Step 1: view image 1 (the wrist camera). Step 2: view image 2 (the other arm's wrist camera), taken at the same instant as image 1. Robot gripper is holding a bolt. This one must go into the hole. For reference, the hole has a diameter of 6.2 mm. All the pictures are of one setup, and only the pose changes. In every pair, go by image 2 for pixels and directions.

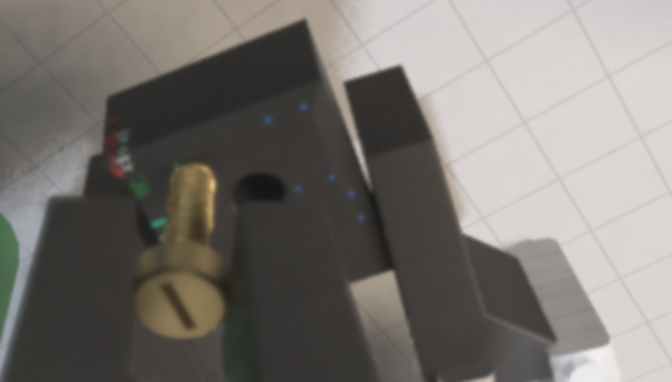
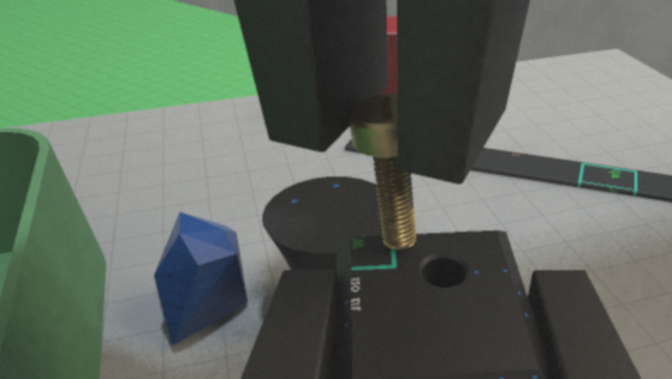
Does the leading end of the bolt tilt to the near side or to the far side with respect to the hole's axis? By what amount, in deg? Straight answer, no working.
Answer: Near side, 3°

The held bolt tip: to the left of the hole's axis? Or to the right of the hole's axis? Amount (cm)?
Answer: Left, 0.65 cm

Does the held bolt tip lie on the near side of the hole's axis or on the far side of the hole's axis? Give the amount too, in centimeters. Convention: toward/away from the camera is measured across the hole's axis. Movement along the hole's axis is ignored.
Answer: Far side, 0.52 cm
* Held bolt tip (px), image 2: (400, 240)
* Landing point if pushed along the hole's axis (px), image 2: (400, 244)
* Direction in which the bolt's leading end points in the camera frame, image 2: [0.08, 0.74, 0.67]

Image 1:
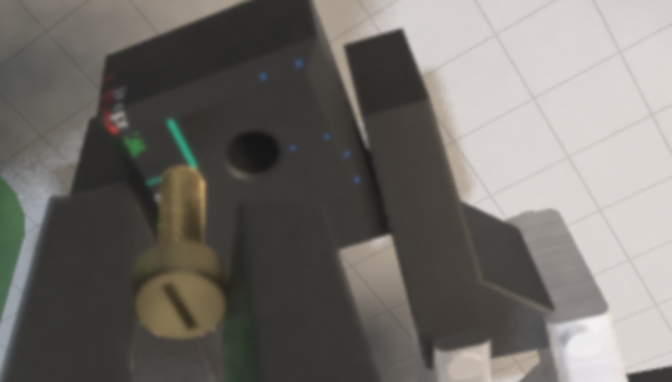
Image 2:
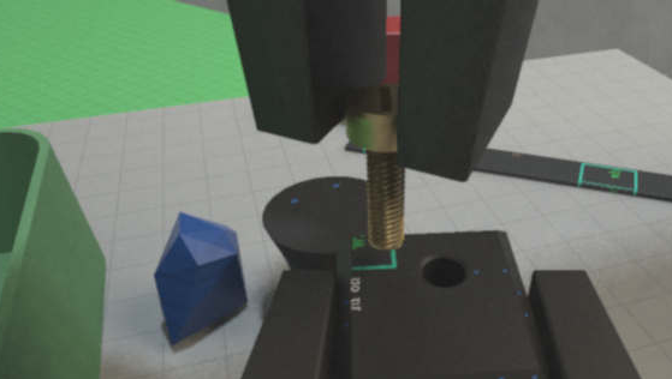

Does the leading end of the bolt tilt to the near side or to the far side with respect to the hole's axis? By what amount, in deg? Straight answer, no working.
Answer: Near side, 2°

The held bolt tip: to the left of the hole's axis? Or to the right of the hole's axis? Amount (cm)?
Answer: Left, 0.82 cm

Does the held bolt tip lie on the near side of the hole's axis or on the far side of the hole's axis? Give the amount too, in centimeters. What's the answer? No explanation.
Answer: Far side, 0.16 cm
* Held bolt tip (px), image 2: (386, 240)
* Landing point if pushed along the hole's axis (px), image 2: (386, 260)
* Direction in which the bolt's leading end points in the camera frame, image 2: [-0.02, 0.73, 0.68]

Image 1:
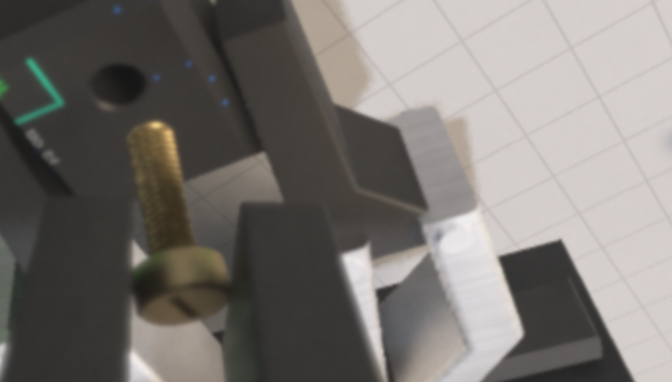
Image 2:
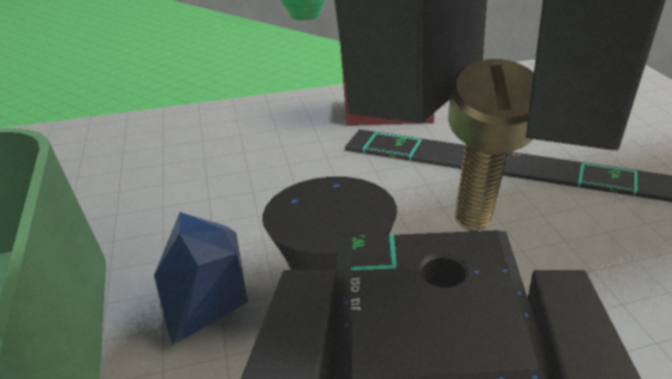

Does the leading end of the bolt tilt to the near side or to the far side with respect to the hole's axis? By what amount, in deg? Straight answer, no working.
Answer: Far side, 14°

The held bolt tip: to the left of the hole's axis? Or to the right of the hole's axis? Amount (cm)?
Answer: Right, 0.32 cm
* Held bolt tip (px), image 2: (472, 216)
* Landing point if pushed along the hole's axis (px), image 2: (466, 270)
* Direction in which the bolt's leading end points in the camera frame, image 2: [-0.03, 0.51, 0.86]

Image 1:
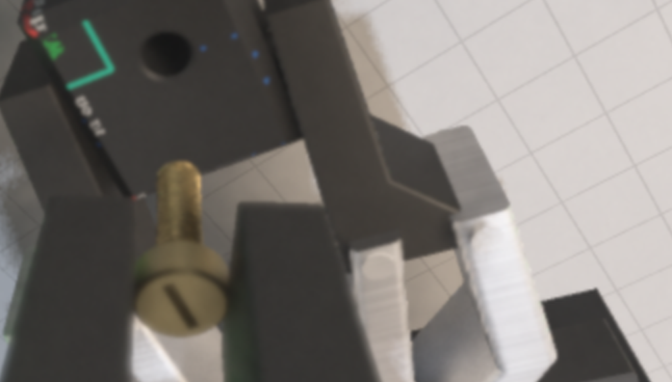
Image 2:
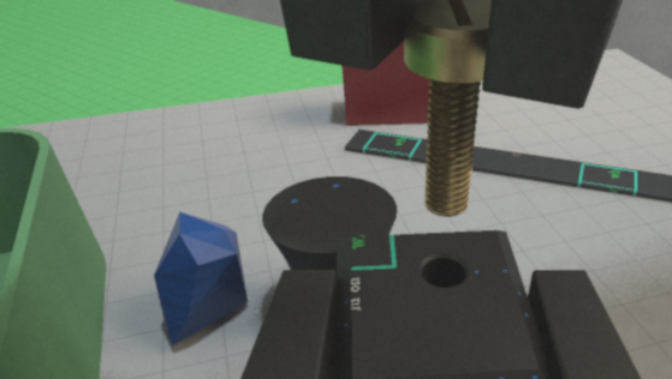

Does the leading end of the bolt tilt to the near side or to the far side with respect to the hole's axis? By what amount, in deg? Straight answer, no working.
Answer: 0°

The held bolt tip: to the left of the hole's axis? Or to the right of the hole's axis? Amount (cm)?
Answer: Left, 0.03 cm

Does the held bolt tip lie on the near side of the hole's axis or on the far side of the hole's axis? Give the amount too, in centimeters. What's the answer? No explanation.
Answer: Near side, 0.65 cm
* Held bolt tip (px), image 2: (446, 204)
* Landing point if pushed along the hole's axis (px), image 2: (439, 303)
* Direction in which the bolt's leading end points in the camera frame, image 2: [-0.01, 0.70, 0.71]

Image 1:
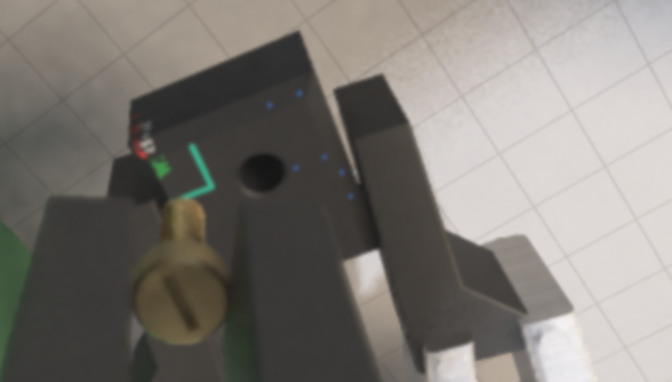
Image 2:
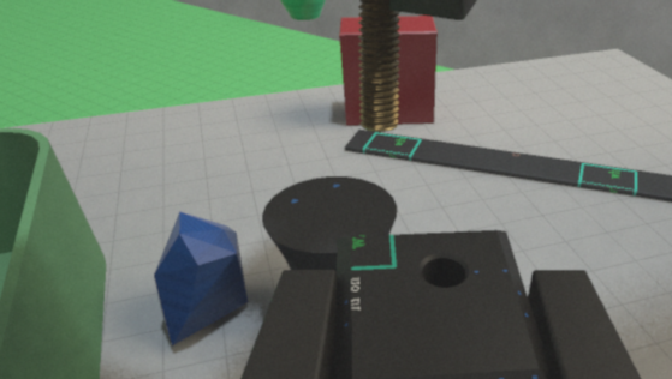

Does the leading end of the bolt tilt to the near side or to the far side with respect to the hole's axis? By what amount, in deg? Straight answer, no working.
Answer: Near side, 9°

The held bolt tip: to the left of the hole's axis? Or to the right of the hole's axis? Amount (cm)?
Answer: Left, 0.91 cm

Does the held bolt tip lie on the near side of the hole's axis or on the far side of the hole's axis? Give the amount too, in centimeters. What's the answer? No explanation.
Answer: Far side, 0.83 cm
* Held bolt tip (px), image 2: (379, 125)
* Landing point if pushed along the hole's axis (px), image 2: (382, 231)
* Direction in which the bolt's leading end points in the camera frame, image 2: [-0.03, 0.81, 0.58]

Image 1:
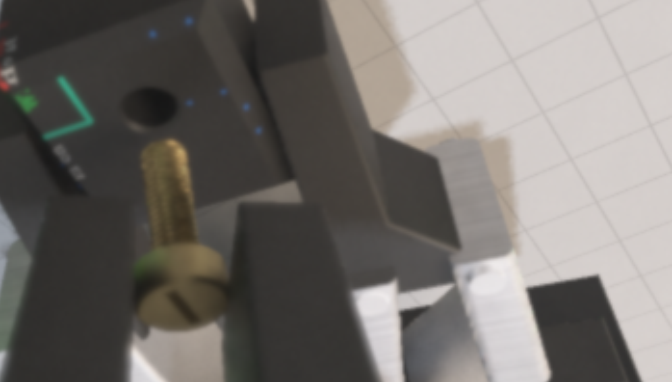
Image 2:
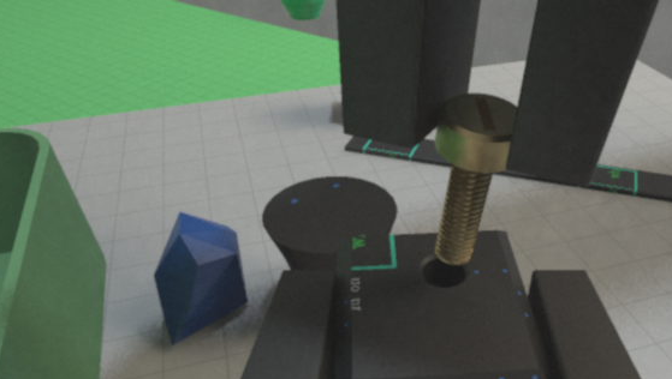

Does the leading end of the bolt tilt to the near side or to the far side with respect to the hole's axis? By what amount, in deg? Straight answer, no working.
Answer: Far side, 2°

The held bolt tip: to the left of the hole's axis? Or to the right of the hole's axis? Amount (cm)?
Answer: Right, 0.11 cm

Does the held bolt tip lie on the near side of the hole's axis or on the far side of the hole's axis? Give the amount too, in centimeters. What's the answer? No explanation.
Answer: Near side, 0.21 cm
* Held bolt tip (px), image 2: (453, 253)
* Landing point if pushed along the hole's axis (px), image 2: (450, 281)
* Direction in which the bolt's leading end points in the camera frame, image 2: [-0.10, 0.67, 0.73]
